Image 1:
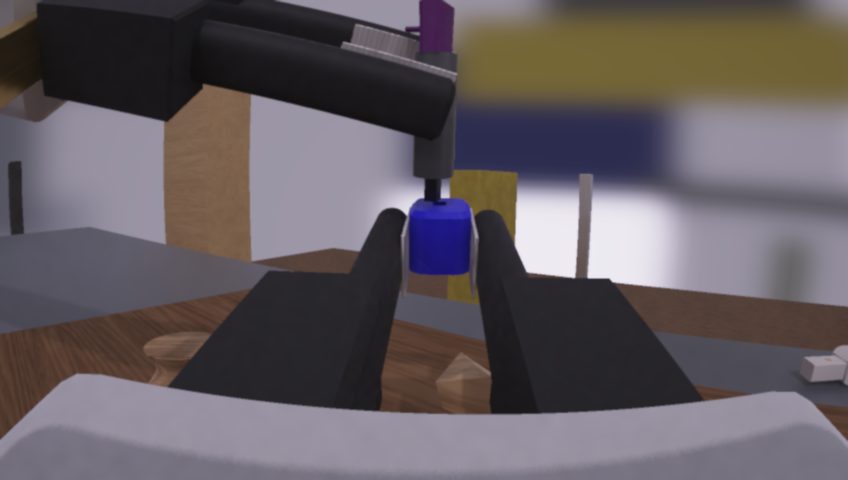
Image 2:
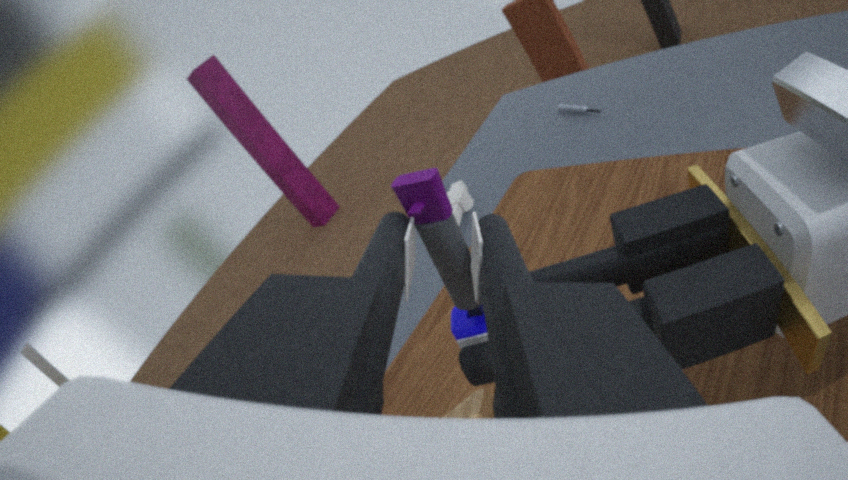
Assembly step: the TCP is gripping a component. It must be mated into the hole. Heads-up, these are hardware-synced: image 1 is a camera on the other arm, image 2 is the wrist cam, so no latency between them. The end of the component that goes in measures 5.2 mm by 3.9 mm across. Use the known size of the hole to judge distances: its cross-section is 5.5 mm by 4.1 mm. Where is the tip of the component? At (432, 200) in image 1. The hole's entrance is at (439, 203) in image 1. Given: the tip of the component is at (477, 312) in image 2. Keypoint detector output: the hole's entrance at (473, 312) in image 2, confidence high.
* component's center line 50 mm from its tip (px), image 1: (436, 36)
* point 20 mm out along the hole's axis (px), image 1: (440, 139)
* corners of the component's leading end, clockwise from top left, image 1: (423, 201), (429, 197), (440, 198), (435, 202)
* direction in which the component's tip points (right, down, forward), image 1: [-0.02, 0.95, 0.31]
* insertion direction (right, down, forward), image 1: [-0.01, 0.95, 0.30]
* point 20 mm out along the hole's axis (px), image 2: (455, 274)
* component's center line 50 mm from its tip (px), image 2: (426, 203)
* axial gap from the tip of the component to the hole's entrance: 1 mm
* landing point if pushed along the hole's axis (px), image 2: (478, 315)
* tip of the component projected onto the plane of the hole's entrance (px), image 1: (432, 204)
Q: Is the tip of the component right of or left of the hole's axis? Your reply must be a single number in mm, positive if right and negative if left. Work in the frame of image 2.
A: 1
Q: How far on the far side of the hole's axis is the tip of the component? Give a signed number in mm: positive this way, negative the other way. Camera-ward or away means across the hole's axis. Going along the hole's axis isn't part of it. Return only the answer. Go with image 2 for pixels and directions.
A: -3
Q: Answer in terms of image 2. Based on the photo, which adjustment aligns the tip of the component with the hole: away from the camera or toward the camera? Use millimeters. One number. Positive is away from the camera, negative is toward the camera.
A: 3
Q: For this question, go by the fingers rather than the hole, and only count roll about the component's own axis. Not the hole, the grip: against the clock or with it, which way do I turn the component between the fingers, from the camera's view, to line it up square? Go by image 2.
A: against
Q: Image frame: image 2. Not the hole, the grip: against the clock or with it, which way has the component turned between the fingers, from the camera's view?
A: with
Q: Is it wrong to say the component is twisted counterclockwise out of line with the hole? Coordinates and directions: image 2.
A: Yes
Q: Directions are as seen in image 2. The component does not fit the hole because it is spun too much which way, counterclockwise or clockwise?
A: clockwise
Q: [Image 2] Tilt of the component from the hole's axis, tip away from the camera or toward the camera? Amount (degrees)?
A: toward, 1°
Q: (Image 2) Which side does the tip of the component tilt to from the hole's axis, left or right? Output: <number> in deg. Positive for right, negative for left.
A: -1
